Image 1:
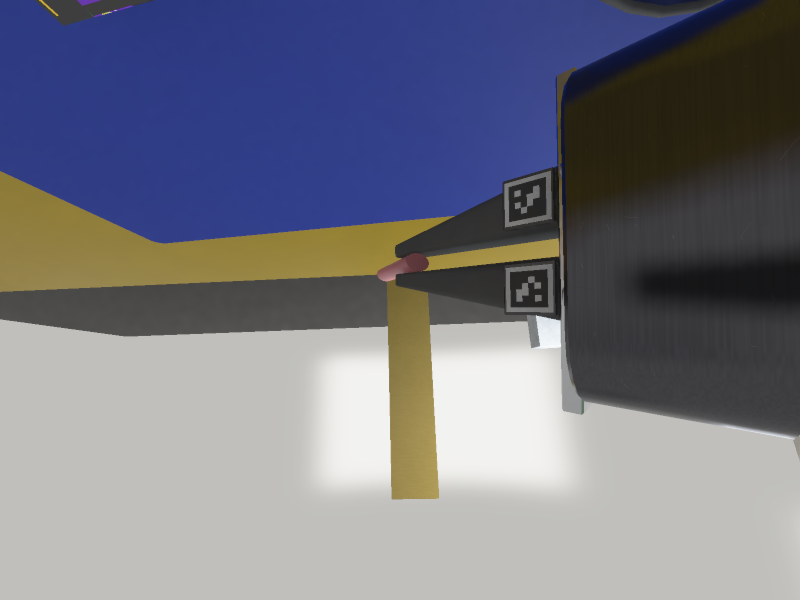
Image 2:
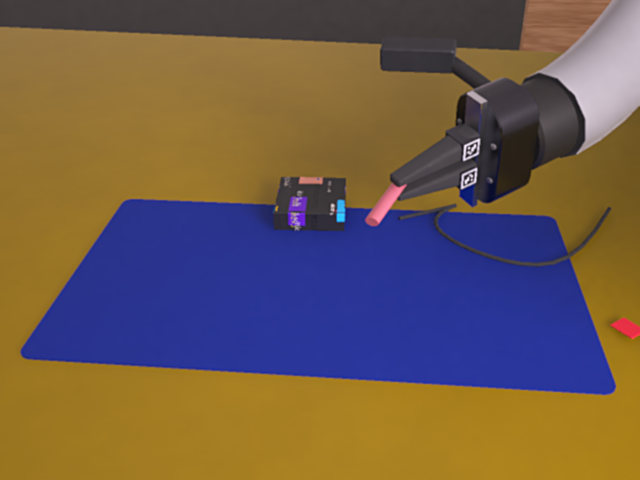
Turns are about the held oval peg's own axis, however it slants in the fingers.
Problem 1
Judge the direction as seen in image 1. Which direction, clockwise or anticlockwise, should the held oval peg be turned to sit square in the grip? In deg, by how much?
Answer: 10.5° anticlockwise
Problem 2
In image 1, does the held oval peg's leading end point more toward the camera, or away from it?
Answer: away
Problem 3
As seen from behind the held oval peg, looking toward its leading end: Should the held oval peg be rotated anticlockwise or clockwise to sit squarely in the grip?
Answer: anticlockwise
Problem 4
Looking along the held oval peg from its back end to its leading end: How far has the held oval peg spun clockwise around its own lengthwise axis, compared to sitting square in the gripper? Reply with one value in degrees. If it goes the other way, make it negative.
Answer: 10.5
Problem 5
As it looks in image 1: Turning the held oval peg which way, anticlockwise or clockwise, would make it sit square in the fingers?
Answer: anticlockwise
